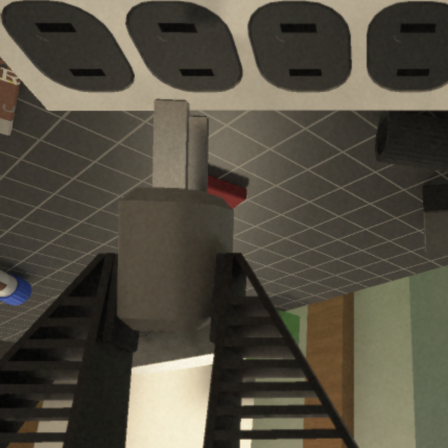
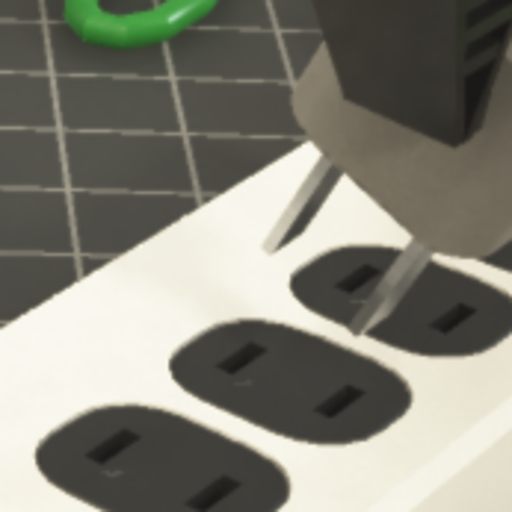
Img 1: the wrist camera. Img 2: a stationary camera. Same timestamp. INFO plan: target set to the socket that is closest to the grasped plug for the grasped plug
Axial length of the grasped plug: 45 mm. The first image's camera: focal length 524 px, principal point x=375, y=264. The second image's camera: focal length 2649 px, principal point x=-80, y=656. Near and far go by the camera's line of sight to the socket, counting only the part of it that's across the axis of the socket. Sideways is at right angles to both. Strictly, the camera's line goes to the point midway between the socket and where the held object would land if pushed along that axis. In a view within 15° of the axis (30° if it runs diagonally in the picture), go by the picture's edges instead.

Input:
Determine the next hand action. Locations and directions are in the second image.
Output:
Swing the grasped plug's tail end 19° to the left and 14° further from the camera, pivoting on its tip. Move the grasped plug 2 mm to the left and 1 mm further from the camera. Then push it straight in.
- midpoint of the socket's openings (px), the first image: x=187, y=51
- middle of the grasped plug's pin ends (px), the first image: x=183, y=108
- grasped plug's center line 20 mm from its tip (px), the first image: x=181, y=205
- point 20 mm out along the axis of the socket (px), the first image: x=176, y=130
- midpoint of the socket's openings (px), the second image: x=290, y=379
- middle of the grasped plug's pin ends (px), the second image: x=323, y=282
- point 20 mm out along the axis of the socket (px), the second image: x=316, y=217
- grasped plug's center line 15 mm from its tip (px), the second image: x=389, y=188
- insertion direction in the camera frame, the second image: [-0.05, 0.78, 0.62]
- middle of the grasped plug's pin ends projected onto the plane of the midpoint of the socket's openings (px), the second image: x=305, y=386
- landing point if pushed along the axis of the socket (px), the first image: x=190, y=58

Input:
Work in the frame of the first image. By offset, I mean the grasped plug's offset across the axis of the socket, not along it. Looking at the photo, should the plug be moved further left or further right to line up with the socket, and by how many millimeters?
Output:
Further left, 1 mm
